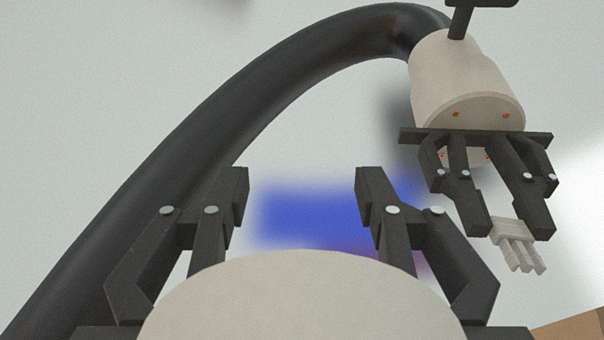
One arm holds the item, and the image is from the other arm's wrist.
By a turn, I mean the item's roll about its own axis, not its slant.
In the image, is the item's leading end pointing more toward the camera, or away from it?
toward

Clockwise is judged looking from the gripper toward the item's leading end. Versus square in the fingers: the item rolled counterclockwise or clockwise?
counterclockwise

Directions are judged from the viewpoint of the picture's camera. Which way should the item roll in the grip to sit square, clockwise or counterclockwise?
counterclockwise

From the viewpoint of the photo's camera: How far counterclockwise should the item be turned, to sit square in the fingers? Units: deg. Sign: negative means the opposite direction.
10
